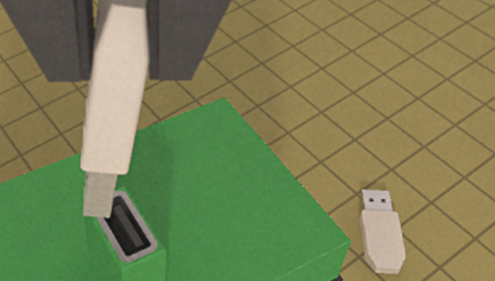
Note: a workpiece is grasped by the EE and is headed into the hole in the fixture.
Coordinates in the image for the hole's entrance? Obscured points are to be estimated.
(123, 224)

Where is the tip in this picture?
(97, 189)

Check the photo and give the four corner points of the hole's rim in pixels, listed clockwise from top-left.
(95, 205), (120, 194), (152, 245), (126, 257)

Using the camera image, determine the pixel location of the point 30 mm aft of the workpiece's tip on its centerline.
(119, 46)

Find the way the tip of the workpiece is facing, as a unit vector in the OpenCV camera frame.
[-0.16, 0.77, 0.62]

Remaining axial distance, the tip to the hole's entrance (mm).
10.6 mm

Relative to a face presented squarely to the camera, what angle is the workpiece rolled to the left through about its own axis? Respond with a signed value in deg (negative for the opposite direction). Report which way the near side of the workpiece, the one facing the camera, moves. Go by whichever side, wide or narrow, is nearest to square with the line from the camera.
-4

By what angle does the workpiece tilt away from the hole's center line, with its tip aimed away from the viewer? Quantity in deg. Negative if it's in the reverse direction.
-4

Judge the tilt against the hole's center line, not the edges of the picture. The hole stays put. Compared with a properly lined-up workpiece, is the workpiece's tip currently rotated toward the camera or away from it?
The tip is rotated 4° toward the camera.

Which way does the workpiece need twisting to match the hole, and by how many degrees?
Counterclockwise, 27°

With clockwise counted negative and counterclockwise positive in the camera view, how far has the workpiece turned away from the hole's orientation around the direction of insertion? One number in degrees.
-27°
